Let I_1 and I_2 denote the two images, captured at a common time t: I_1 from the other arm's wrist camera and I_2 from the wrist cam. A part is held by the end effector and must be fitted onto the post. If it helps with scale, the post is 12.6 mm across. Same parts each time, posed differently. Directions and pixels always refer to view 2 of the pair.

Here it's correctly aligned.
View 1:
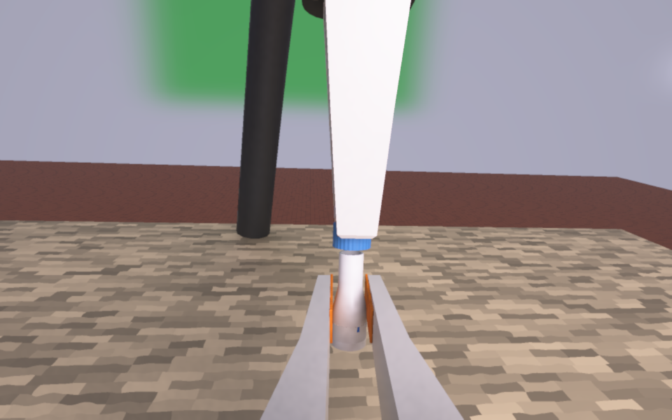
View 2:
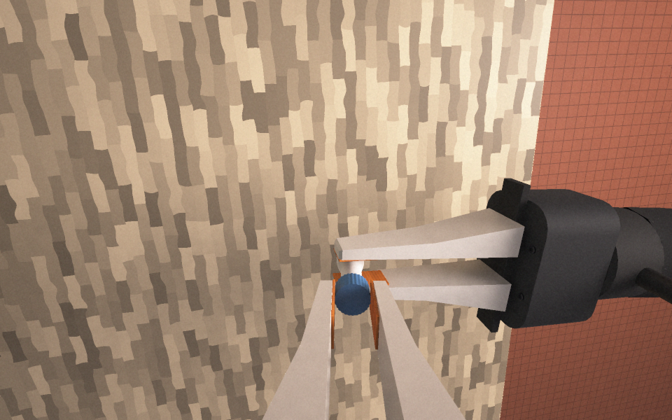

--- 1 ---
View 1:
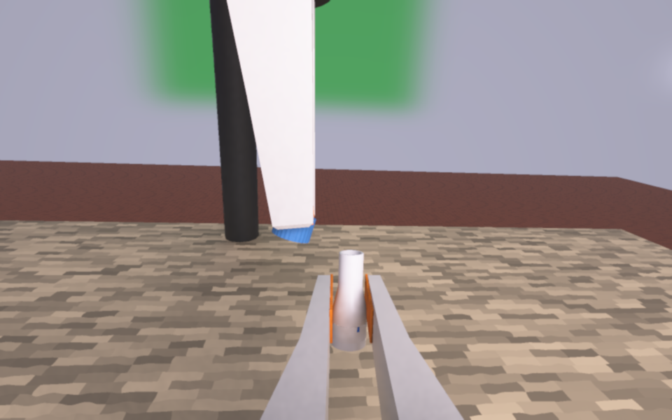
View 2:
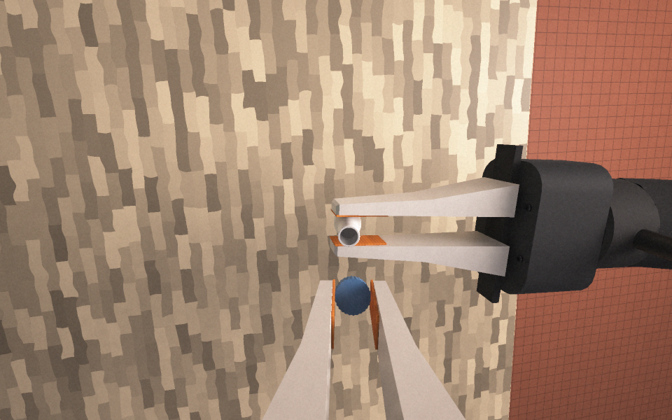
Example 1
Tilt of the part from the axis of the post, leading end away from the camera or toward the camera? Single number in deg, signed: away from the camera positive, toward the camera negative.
16
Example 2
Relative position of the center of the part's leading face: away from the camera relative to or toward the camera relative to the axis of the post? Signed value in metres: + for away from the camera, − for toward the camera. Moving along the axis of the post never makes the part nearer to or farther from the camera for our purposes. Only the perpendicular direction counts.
0.0310
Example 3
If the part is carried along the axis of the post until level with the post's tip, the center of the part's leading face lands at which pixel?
[351, 287]
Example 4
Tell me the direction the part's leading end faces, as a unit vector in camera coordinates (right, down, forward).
[0.00, 0.09, 1.00]

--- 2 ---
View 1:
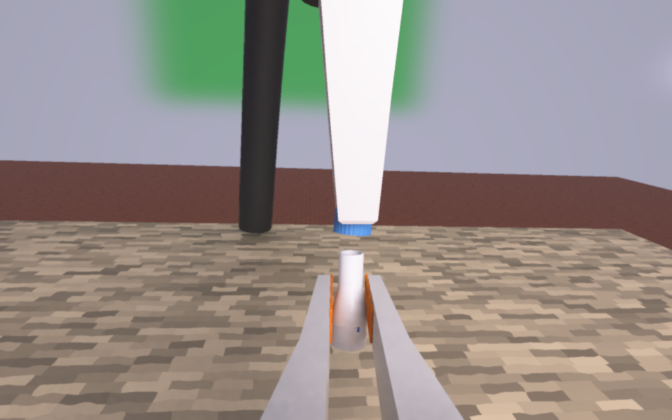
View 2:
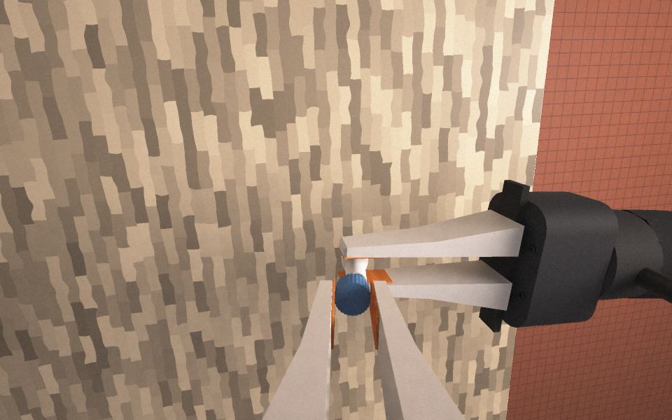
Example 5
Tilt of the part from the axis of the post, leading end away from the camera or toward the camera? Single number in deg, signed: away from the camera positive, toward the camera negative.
3
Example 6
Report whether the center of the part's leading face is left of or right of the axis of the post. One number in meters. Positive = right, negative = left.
-0.0023
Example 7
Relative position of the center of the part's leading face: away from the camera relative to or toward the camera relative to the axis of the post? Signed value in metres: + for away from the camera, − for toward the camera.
-0.0003
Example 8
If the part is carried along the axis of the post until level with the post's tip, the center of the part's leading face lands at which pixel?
[352, 281]
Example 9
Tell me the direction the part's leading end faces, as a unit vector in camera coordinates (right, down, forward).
[0.05, -0.21, 0.98]

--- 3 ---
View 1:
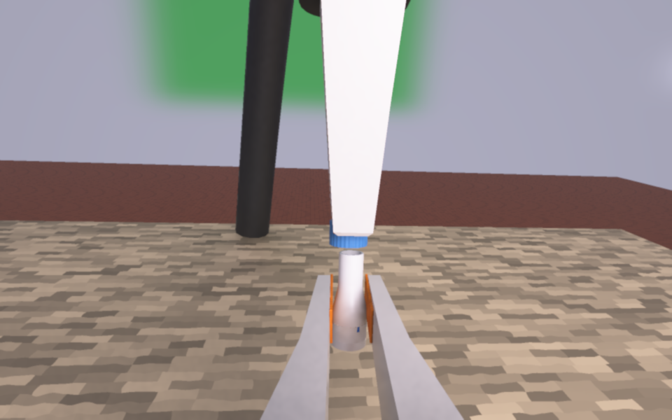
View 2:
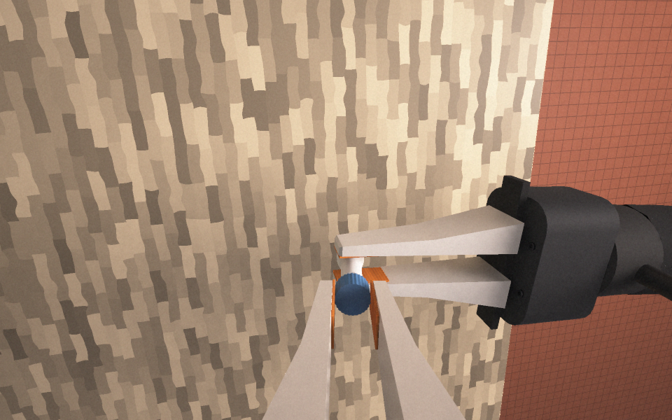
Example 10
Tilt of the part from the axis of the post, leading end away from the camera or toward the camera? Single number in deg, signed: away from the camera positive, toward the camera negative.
0
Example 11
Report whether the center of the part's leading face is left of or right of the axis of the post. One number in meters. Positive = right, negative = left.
-0.0002
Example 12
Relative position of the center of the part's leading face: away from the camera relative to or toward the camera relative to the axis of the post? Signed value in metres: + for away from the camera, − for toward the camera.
0.0018
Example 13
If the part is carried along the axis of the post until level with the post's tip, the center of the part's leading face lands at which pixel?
[351, 284]
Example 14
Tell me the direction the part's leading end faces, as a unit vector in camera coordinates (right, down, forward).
[0.01, -0.29, 0.96]

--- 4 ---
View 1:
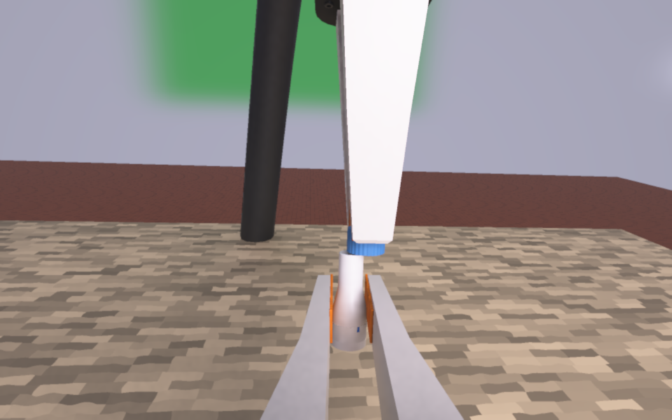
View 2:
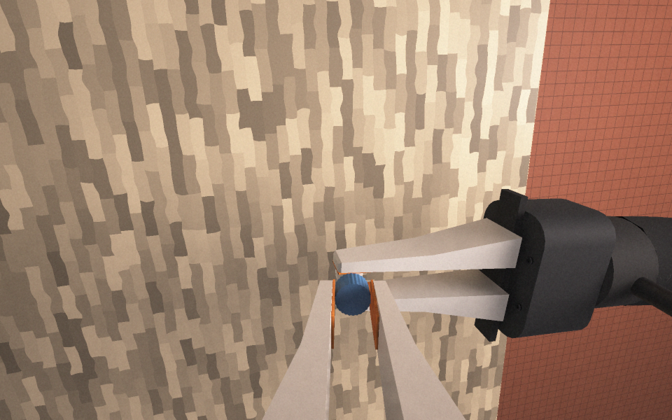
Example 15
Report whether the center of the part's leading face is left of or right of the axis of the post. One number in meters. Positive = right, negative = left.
0.0006
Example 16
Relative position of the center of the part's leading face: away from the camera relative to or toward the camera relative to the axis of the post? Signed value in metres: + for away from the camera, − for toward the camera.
-0.0072
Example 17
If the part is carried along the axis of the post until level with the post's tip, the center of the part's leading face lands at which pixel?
[351, 287]
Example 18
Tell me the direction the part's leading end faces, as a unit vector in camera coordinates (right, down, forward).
[-0.03, -0.29, 0.96]
